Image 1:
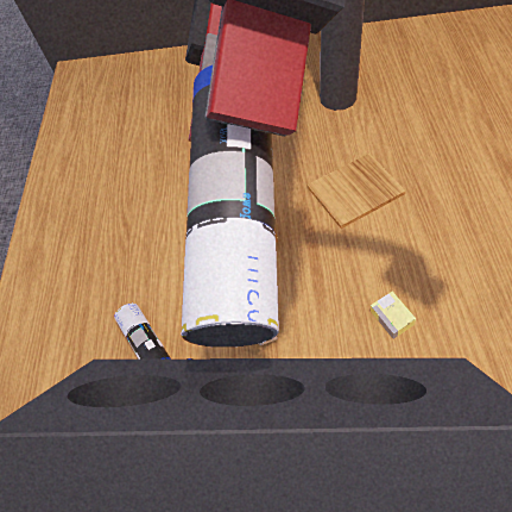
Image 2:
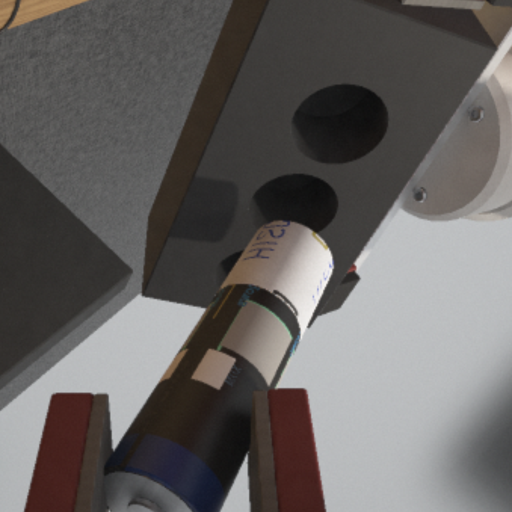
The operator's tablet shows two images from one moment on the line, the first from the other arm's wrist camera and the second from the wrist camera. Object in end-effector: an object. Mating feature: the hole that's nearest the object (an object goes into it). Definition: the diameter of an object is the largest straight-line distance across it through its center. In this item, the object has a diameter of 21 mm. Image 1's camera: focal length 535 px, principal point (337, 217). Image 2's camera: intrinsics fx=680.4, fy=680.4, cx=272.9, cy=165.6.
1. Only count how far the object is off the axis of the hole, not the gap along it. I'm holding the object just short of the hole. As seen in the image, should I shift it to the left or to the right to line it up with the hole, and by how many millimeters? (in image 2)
To the right, 2.0 mm

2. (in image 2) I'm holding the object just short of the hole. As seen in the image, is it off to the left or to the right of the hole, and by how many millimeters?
To the left, 2.0 mm

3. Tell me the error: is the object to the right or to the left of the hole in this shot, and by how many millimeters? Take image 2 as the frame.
To the left, 2.0 millimeters

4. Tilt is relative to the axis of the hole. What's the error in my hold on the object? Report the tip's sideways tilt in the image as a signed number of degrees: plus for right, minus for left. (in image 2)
25°

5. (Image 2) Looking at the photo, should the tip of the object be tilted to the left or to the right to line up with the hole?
To the left.

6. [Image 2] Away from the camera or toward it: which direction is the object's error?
Away from the camera.

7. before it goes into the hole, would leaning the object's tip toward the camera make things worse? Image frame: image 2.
no
